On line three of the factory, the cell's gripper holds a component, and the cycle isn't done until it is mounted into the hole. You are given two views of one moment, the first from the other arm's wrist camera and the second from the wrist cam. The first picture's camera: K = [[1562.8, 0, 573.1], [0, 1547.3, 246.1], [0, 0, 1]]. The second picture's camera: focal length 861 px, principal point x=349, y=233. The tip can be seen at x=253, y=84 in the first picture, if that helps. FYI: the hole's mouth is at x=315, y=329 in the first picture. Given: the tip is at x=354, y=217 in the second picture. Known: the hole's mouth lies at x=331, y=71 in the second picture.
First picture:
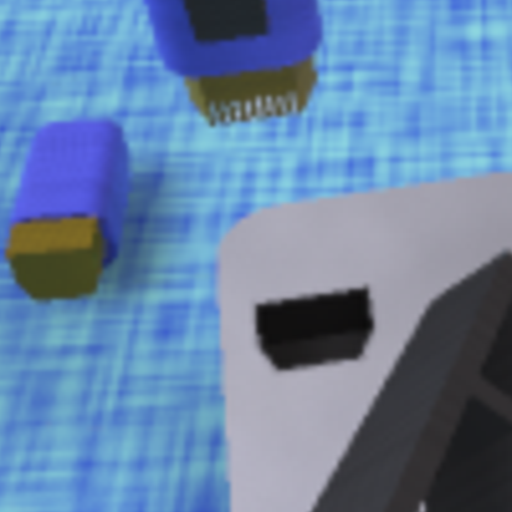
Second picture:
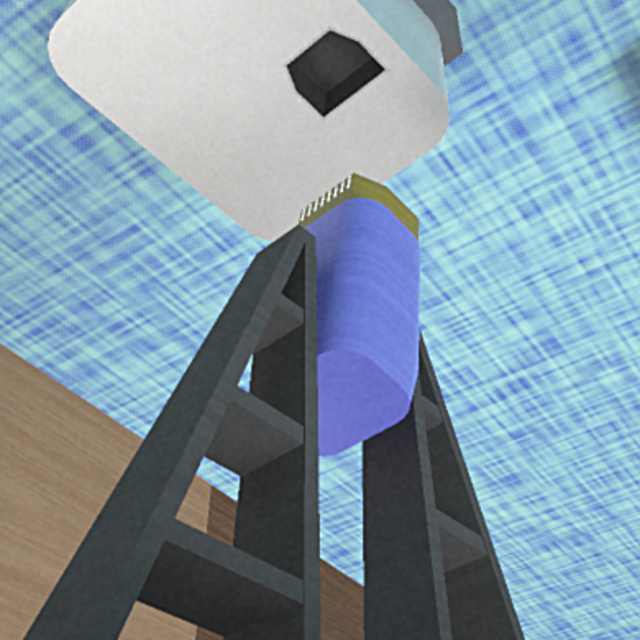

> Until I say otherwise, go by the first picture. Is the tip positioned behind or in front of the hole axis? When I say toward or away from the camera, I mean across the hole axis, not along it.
Behind
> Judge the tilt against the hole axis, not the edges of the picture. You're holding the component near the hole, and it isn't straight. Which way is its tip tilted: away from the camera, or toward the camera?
away
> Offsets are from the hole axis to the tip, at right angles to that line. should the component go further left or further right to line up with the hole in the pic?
further right
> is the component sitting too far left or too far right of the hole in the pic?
too far left
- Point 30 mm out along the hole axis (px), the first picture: x=285, y=185
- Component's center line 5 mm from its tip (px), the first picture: x=247, y=57
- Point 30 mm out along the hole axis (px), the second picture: x=324, y=155
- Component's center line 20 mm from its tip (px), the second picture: x=344, y=294
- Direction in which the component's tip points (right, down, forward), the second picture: [0.08, -0.58, 0.81]
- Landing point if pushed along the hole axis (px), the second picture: x=358, y=86
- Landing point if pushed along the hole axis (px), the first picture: x=299, y=301
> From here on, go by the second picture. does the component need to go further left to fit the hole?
yes
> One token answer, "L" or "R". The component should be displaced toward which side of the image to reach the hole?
L
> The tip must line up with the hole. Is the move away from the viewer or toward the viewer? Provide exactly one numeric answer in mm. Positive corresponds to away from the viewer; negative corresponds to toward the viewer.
-3.1
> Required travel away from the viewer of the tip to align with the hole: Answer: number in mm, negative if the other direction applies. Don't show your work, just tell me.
-3.1
